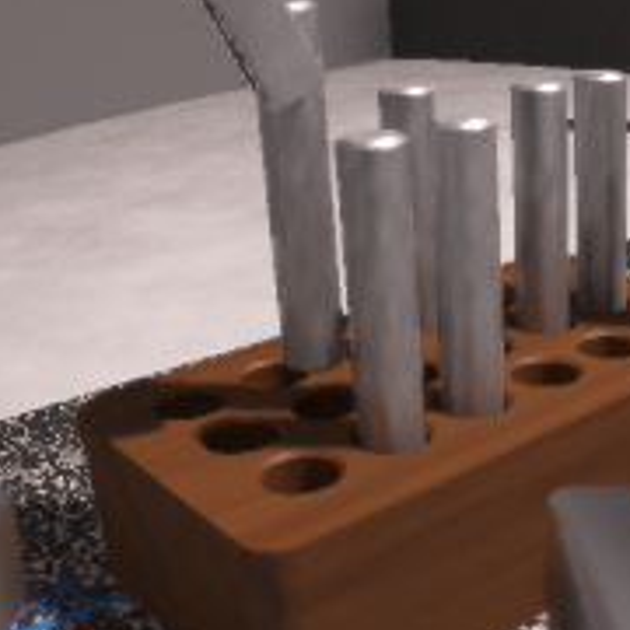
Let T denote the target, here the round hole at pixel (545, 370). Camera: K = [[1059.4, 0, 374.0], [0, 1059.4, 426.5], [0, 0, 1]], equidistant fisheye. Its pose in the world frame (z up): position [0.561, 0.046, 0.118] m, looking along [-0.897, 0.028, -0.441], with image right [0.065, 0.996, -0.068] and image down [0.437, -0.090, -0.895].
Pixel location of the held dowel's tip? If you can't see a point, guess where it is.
(315, 362)

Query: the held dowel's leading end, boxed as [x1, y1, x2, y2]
[289, 352, 341, 372]

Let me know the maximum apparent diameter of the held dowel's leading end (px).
52 px

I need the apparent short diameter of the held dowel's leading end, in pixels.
20 px

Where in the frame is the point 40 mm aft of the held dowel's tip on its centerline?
(294, 145)

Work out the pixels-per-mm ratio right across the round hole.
5.2

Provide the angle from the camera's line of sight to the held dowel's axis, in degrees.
68°

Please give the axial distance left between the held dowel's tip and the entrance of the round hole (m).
0.0073 m

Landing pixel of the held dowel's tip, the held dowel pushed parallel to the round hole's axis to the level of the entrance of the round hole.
(319, 399)

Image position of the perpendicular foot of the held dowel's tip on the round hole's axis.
(545, 335)

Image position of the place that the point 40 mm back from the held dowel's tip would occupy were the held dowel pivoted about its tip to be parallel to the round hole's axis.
(294, 145)

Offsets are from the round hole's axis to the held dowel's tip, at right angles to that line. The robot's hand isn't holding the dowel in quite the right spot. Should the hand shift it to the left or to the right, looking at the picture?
It should shift it to the right.

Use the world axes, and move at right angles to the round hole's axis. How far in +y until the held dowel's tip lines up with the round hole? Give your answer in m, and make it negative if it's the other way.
0.0431

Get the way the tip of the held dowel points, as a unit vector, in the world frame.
[0.00, 0.00, -1.00]

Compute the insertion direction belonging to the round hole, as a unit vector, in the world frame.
[0.00, 0.00, -1.00]

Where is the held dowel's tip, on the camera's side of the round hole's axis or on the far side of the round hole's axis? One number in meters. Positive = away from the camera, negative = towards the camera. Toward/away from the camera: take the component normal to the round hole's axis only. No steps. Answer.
-0.0079

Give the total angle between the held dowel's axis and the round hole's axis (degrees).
0°
